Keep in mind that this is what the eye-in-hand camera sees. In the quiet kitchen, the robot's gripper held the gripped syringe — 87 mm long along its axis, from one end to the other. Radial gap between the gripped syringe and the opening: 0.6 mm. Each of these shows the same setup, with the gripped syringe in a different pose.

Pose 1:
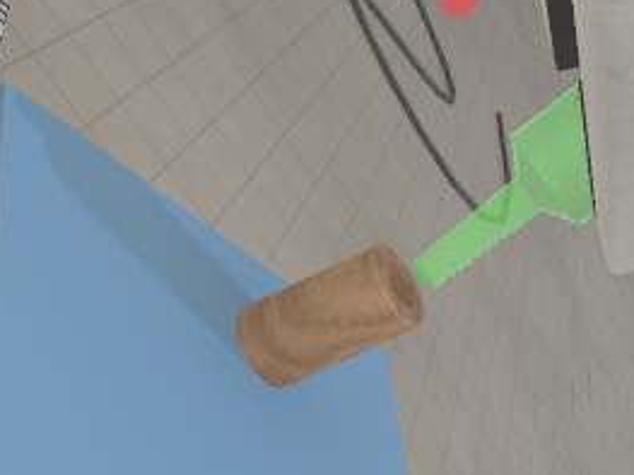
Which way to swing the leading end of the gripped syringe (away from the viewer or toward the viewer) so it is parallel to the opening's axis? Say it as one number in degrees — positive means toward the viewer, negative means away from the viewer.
-8
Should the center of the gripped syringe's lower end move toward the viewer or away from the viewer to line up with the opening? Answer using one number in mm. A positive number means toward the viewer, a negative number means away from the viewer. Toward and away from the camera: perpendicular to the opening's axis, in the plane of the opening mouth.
0
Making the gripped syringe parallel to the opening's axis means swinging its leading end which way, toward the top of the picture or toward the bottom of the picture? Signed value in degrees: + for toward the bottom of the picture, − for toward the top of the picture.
-13
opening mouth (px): x=400, y=284

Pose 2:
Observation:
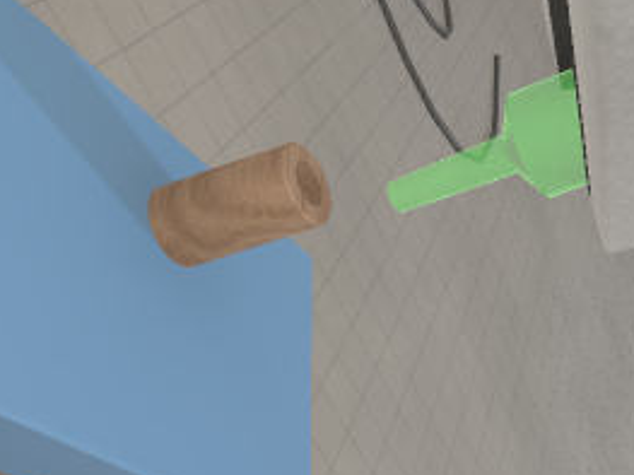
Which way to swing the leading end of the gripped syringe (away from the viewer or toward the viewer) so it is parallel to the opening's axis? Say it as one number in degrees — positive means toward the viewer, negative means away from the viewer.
1
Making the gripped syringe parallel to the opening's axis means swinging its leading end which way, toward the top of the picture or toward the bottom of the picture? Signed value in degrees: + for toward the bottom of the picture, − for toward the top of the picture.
-3
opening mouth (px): x=309, y=183

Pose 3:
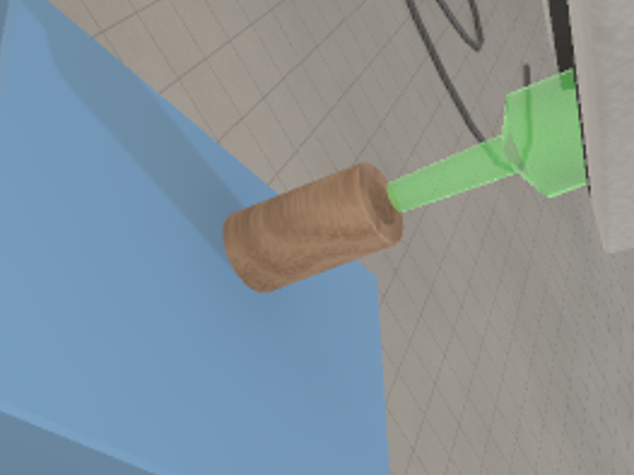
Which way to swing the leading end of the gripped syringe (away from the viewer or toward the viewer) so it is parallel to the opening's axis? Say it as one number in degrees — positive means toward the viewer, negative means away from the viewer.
0
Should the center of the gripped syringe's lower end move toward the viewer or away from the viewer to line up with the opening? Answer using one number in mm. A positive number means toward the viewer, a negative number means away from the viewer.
0
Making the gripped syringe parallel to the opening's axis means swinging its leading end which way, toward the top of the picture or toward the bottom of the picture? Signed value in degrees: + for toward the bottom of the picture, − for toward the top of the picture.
0
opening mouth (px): x=381, y=202

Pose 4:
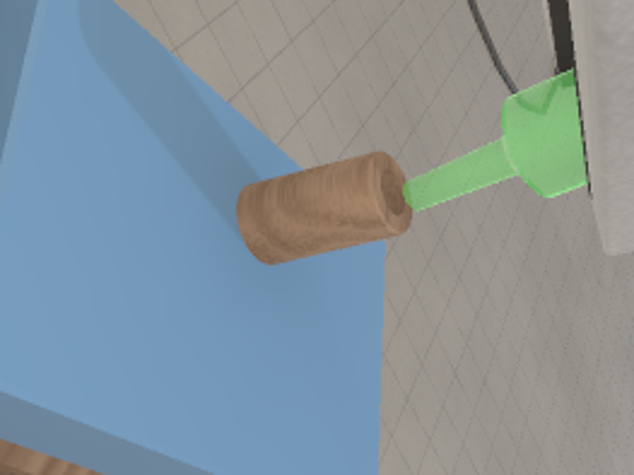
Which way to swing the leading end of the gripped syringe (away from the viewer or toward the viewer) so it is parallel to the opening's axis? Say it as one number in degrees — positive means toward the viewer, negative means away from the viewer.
8
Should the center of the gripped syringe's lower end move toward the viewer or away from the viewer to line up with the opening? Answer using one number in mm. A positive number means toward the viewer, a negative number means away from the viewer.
4
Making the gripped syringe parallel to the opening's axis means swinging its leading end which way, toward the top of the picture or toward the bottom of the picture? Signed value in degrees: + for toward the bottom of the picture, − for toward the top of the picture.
-8
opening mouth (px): x=393, y=192
